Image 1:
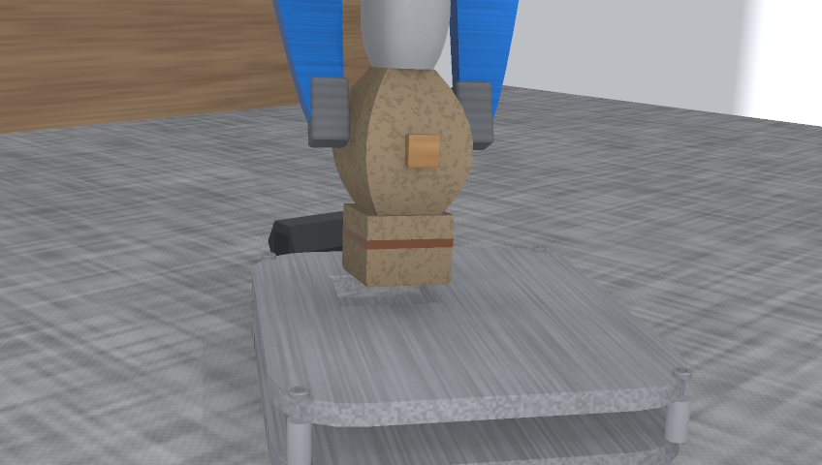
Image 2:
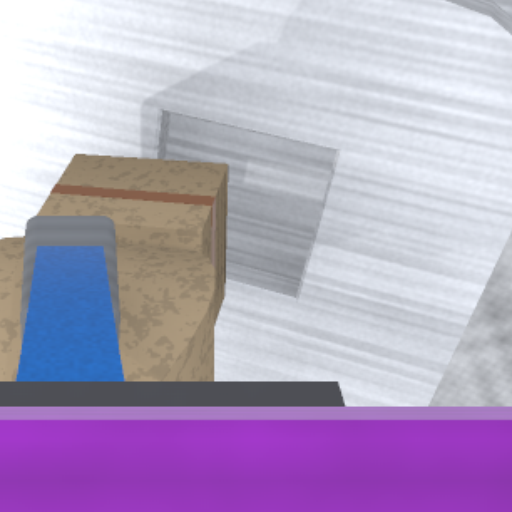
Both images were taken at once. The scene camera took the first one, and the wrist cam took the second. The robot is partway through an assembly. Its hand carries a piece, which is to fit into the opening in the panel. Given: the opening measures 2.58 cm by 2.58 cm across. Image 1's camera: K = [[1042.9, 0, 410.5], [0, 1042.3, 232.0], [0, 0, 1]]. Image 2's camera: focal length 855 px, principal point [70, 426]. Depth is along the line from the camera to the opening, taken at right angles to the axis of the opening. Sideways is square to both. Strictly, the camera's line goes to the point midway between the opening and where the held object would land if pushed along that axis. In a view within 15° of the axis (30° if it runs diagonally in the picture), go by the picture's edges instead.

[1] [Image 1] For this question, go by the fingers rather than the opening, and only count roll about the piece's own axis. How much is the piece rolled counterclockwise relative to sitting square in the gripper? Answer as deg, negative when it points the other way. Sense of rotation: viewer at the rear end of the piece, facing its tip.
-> 7

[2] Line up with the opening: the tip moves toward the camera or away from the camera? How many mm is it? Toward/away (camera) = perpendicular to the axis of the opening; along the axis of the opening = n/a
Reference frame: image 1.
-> 9.7 mm away

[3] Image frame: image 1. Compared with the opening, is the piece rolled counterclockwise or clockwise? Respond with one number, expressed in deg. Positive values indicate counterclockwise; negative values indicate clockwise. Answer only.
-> 8

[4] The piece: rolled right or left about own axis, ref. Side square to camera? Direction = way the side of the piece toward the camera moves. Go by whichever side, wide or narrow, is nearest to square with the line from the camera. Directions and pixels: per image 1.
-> right

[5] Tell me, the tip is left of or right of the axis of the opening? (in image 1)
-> right

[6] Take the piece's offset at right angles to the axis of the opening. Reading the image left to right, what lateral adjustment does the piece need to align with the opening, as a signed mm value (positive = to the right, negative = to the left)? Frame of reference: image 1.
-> -3.1 mm

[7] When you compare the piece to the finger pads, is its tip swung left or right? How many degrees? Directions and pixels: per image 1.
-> 0°

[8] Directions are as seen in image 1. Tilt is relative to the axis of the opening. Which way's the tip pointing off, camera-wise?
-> Toward the camera.

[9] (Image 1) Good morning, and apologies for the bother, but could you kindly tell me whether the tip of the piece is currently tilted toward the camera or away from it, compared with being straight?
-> Toward
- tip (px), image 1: [395, 276]
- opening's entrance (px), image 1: [383, 288]
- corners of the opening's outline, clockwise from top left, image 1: [330, 276], [420, 273], [439, 301], [342, 305]
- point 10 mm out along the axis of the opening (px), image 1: [383, 253]
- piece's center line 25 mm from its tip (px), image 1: [398, 182]
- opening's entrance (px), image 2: [231, 210]
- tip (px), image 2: [154, 222]
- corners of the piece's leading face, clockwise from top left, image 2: [81, 154], [225, 163], [223, 287], [94, 273]
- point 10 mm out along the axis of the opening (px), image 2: [212, 244]
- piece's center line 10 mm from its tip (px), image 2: [137, 260]
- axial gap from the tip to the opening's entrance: 6.4 mm
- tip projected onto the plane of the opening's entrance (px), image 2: [168, 202]
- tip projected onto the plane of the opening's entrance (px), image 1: [394, 300]

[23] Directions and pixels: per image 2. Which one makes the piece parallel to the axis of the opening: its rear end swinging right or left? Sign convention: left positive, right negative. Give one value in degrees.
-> 5
